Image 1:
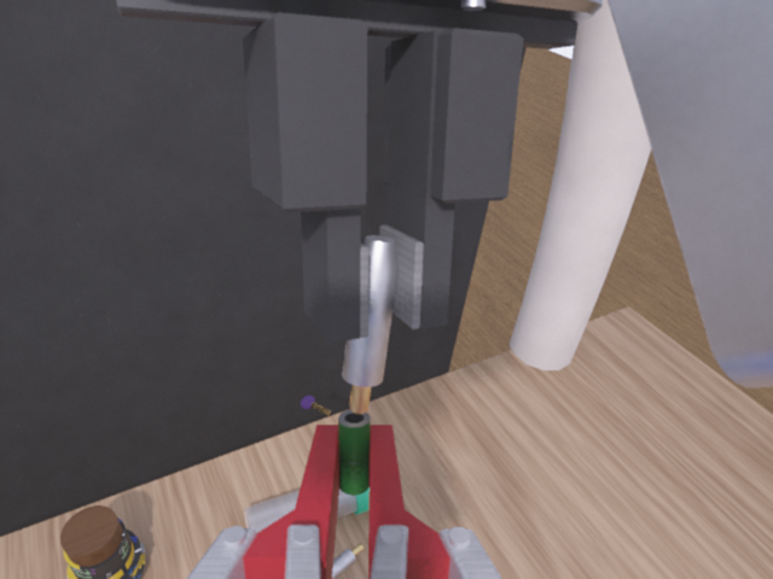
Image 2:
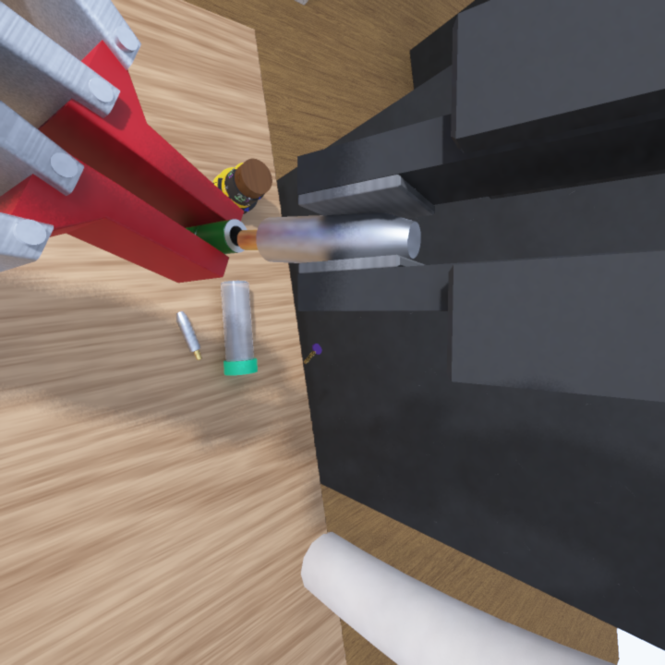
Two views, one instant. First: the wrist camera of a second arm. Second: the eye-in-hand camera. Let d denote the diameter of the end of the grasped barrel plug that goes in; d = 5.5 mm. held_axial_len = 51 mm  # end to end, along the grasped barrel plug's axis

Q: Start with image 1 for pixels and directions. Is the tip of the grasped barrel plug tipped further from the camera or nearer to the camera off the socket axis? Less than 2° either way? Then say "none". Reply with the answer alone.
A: none
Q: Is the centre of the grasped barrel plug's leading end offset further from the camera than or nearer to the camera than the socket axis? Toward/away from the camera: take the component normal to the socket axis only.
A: Further
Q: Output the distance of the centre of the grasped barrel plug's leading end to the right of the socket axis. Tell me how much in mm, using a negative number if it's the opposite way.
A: +1.2
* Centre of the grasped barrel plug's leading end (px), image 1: (358, 410)
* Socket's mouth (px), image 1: (354, 418)
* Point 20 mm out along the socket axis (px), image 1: (354, 355)
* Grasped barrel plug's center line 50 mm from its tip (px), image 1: (379, 242)
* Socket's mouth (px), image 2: (237, 236)
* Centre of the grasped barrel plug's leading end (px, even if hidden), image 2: (242, 240)
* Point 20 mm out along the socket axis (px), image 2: (292, 227)
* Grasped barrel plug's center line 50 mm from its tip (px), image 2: (410, 240)
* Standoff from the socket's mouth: 2.0 mm
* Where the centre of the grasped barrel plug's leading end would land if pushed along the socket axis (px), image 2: (237, 240)
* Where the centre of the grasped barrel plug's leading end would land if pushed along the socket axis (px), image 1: (358, 416)
